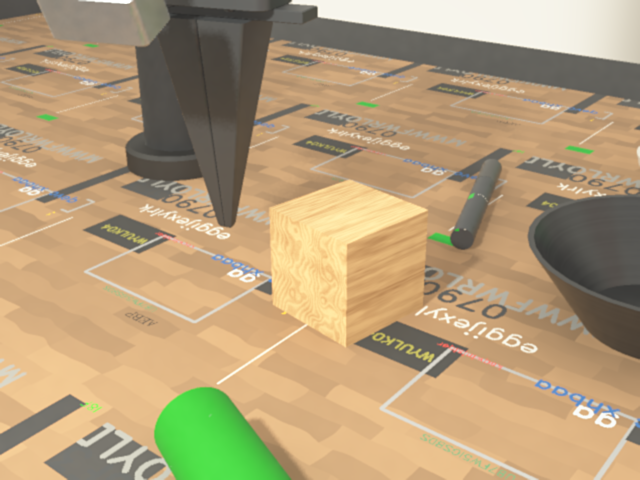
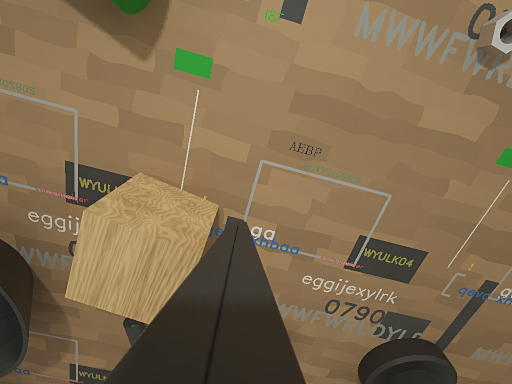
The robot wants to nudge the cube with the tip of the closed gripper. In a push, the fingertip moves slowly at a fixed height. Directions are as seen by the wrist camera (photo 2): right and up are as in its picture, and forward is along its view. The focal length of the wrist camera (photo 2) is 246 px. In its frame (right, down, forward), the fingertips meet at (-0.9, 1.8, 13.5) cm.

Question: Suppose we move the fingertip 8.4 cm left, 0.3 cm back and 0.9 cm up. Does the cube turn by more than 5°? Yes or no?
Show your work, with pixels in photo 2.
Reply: The push goes from (238, 224) to (83, 207).
In photo 2, it goes mostly left.
The center of mass is at (152, 245). Projected to the push's height, it's at (137, 267).
The push's line passes above the center of mass.
Pushing left, above the center of mass, turns it counterclockwise.
Answer: Yes

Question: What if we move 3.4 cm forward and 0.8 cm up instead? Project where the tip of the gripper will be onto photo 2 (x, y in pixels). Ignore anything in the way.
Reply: (242, 206)

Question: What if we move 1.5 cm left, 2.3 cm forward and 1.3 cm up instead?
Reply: (217, 199)

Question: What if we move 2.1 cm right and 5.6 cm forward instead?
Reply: (270, 214)

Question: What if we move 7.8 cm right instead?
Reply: (380, 224)

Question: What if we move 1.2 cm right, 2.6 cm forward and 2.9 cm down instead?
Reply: (259, 262)

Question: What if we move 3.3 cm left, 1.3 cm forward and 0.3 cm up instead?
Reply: (185, 217)

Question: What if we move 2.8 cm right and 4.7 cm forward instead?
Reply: (281, 215)
